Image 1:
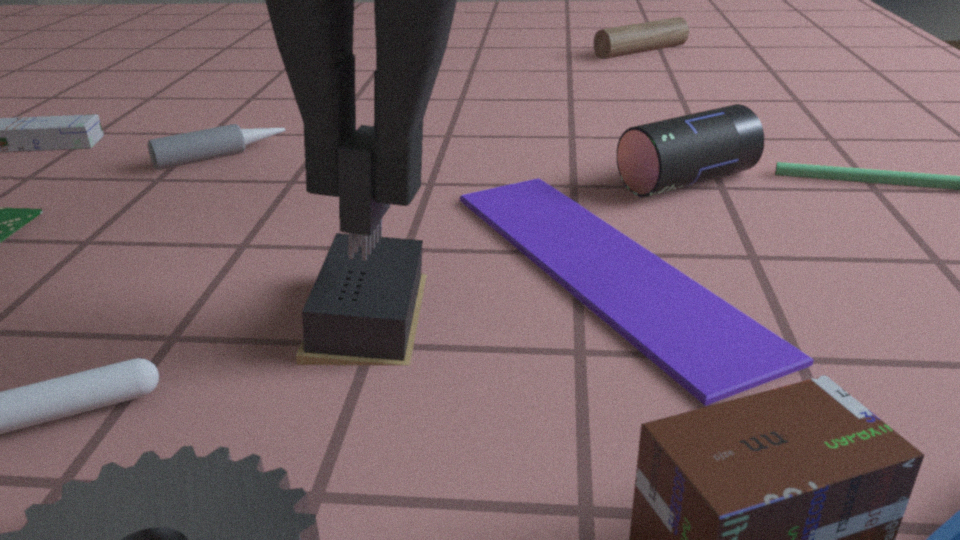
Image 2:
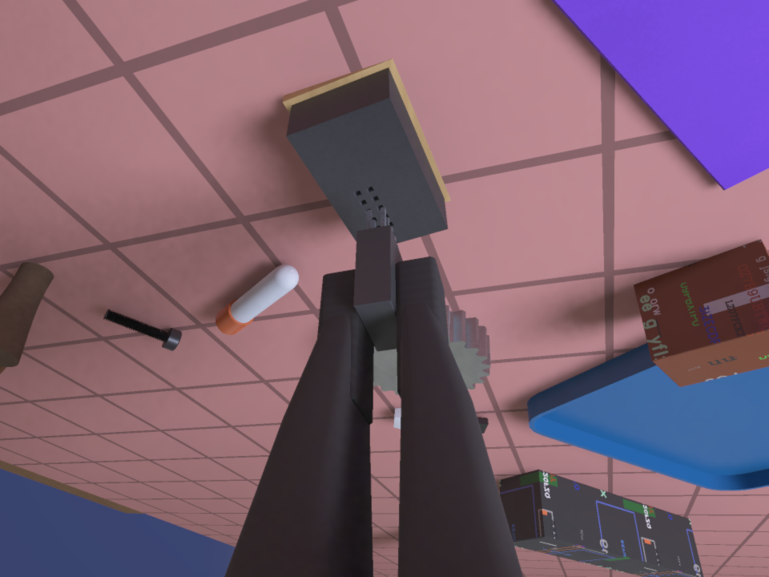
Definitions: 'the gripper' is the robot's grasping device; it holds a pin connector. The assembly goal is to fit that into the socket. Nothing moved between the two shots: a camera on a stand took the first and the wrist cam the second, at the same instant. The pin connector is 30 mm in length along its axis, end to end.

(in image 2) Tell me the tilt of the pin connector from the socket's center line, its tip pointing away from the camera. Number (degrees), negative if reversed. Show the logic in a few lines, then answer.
Tip at x=383, y=229
30 mm back along its center line: x=383, y=328
If it were straight, that would be at x=385, y=328
The difference has a component of 0.4 px nearer to the camera
At about 2.53 px/mm, that's 0.4 / 2.53 = 0.2 mm
Its back end leans asin(0.2 / 30) = 0° that way
Answer: 0
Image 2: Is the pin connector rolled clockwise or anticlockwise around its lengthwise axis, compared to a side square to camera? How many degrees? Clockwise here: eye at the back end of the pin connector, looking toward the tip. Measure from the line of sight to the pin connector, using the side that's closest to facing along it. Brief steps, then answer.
Across its tip, its midline runs from x=374, y=231 to x=392, y=228
Square to the camera, that would run from x=374, y=229 to x=392, y=229
So it's rolled about 15° anticlockwise
Answer: 15° anticlockwise
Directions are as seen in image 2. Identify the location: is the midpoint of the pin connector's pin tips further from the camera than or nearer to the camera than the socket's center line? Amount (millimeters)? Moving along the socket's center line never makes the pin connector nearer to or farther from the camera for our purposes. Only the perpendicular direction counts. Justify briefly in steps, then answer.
Image 2: tip at x=383, y=229, socket at x=374, y=209
Image 1: tip at x=365, y=246, socket at x=351, y=285
Let g be the gap along the axis, d the offset away from image 2's camera, and s the offset to the right in image 2
s ≈ 2.4 mm
In image 2 it looks 5.0 mm out along the axis: 0.69 g + 0.72 d - 0.01 s = 5.0
In image 1 it looks 10.1 mm out along the axis: 0.86 g - 0.43 d - 0.27 s = 10.1
Solving: g = 10.8 mm, d = -3.4 mm
Answer: 3.4 mm nearer
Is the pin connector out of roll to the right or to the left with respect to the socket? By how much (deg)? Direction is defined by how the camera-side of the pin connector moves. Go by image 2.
8° right
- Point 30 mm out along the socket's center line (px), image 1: x=351, y=181
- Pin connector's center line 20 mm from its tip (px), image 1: x=365, y=175
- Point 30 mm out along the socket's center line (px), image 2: x=374, y=298
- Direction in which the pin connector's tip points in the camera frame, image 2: [0.00, -0.79, 0.62]
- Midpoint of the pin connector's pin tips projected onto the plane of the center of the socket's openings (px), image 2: x=383, y=200
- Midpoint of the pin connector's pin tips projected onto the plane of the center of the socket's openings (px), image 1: x=365, y=282
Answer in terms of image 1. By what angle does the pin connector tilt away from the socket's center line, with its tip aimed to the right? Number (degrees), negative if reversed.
0
